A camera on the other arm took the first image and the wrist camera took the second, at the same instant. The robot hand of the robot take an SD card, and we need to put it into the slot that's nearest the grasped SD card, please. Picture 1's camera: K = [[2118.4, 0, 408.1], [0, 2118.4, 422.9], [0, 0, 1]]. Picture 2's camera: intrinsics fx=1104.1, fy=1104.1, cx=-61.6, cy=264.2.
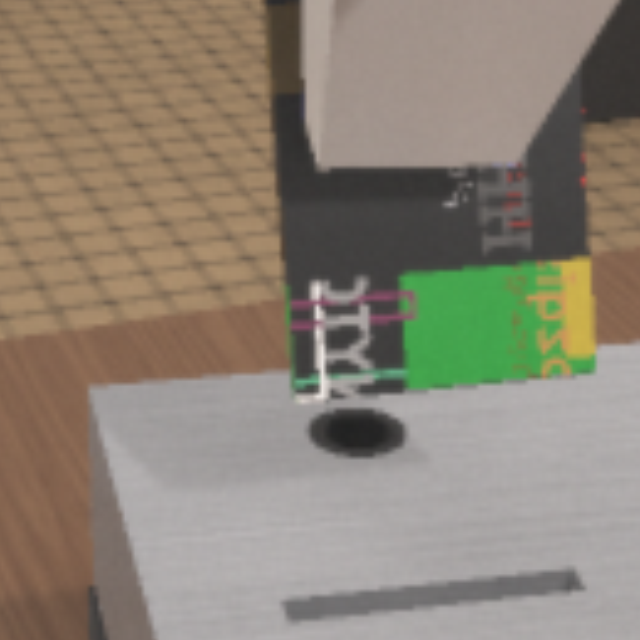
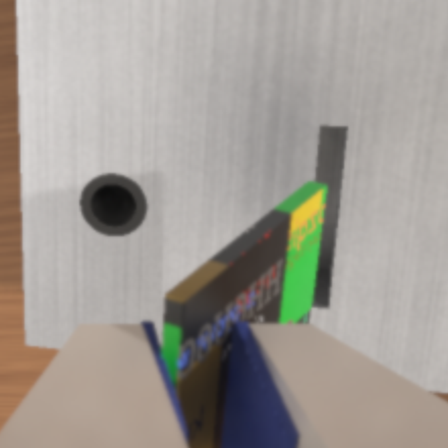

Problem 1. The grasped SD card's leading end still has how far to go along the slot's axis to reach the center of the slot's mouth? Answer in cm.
1.86 cm

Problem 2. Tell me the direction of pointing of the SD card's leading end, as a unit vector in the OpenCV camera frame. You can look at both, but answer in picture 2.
[0.64, -0.37, 0.67]

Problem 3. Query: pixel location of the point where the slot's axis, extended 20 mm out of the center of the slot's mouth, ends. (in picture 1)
[449, 380]

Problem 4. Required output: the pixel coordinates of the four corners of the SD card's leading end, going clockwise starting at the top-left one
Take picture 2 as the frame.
[309, 180], [328, 184], [303, 371], [286, 365]

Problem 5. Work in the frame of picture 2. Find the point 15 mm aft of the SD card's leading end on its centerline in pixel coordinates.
[247, 334]

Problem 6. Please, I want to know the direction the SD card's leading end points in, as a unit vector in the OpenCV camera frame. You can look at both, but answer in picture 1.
[0.07, 0.98, 0.17]

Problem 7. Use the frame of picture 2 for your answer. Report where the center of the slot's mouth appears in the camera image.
[324, 220]

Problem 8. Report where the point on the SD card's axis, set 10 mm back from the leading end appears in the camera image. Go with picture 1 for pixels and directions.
[437, 259]

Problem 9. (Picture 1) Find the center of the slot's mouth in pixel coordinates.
[435, 595]

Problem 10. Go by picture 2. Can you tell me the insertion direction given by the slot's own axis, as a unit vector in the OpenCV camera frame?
[0.32, -0.41, 0.85]

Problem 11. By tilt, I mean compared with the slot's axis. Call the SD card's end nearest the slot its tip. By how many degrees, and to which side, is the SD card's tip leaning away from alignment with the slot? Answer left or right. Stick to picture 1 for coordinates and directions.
7 degrees, right

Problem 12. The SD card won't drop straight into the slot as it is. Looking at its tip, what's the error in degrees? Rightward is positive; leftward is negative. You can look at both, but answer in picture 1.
+7°

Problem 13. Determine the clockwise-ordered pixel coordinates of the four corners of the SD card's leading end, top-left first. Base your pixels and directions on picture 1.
[292, 400], [588, 370], [596, 373], [296, 403]

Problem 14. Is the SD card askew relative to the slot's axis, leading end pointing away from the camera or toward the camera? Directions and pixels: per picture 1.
toward

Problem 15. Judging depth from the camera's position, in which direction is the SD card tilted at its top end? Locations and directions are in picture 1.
Away from the camera's position

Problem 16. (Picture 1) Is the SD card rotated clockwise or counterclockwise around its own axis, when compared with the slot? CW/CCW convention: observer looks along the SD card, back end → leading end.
clockwise

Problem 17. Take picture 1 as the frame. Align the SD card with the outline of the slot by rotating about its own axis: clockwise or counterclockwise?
counterclockwise

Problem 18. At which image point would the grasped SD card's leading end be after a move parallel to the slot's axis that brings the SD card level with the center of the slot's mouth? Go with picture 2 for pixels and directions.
[312, 217]

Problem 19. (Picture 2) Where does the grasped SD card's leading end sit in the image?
[306, 279]

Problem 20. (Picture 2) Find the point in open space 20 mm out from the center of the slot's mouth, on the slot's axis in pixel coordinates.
[320, 287]

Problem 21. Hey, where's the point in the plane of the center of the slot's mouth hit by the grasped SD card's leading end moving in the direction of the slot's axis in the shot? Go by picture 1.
[432, 584]

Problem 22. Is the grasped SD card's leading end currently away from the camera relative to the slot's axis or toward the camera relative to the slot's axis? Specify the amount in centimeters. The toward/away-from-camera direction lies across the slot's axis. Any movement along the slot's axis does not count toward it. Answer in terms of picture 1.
0.16 cm away

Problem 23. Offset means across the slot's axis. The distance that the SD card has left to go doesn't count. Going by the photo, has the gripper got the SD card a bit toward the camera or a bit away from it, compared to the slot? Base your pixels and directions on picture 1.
A bit away from the camera, 1.6 mm.

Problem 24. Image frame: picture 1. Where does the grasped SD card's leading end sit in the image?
[445, 386]

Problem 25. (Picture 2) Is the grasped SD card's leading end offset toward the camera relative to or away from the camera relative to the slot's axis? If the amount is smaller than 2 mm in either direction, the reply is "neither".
neither
